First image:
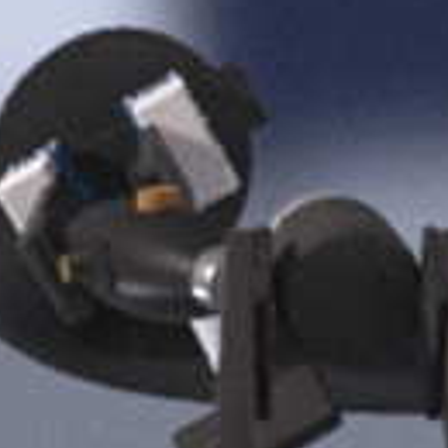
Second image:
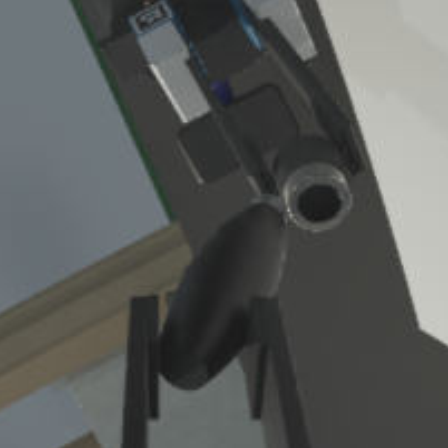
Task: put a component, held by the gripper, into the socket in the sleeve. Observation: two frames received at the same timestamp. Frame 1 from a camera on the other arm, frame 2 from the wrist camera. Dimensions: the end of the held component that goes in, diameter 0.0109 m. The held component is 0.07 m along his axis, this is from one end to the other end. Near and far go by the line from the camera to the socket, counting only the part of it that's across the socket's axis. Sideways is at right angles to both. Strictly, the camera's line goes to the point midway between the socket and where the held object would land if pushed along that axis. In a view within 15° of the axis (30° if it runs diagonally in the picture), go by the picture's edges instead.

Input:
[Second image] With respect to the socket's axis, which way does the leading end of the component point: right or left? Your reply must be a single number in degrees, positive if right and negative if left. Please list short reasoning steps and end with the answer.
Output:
Leading end at (270,210)
50 mm back along its center line: (212,315)
If it were straight, that would be at (293,323)
The difference has a component of 76.4 px left
At about 4.34 px/mm, that's 76.4 / 4.34 = 17.6 mm
Its tail end leans asin(17.6 / 50) = 21° that way, so its leading end points right
=> 21
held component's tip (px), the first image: (238,282)
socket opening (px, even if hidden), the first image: (321,248)
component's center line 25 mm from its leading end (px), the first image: (176,265)
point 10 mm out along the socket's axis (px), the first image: (309,230)
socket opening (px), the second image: (319,203)
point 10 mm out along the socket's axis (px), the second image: (325,222)
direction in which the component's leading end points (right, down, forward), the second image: [0.36, -0.59, 0.72]
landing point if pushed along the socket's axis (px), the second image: (269,204)
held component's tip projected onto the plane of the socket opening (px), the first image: (240,289)
